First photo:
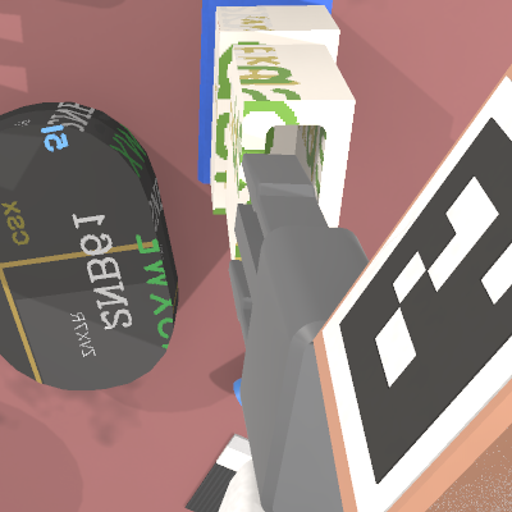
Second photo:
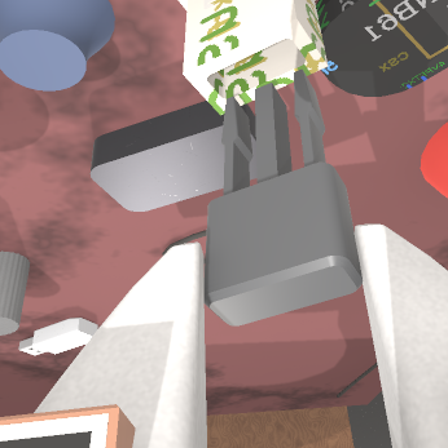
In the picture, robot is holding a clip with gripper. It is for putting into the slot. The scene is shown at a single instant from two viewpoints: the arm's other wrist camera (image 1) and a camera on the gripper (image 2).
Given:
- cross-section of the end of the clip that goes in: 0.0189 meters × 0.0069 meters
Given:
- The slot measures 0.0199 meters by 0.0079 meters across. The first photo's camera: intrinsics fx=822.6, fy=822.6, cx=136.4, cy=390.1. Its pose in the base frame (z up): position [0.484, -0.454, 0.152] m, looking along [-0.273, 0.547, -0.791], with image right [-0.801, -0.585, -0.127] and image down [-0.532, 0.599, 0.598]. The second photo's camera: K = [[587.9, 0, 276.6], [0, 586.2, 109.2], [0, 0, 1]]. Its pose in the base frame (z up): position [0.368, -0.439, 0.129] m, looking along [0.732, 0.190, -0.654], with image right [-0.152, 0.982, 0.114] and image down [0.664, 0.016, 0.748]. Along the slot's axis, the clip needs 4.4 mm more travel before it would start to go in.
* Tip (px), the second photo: (270, 96)

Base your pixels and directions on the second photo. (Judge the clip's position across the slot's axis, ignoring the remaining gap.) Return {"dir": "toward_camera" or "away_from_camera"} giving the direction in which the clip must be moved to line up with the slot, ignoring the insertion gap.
{"dir": "toward_camera"}

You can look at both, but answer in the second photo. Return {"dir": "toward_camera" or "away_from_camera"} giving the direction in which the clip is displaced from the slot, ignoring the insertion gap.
{"dir": "away_from_camera"}
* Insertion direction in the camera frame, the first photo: [0.04, -0.60, 0.80]
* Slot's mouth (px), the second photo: (255, 70)
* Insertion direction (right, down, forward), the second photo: [-0.07, -0.70, 0.71]
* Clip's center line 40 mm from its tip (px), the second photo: (280, 266)
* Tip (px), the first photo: (261, 216)
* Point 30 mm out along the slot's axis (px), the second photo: (264, 186)
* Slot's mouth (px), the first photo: (290, 197)

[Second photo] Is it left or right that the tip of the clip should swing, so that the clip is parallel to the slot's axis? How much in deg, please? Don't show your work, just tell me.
Left, 1°

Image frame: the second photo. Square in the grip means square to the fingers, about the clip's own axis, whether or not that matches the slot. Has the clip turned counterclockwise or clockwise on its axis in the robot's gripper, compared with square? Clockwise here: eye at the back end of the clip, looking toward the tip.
Counterclockwise
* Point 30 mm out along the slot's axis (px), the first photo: (320, 312)
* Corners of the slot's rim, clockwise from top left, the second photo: (204, 77), (289, 36), (307, 62), (224, 101)
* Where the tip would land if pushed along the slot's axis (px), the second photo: (269, 81)

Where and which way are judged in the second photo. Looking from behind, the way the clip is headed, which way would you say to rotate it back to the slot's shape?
Counterclockwise.

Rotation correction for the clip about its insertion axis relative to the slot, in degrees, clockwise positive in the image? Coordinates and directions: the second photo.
-4
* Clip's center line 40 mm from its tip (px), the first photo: (319, 399)
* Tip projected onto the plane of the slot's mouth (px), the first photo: (258, 202)
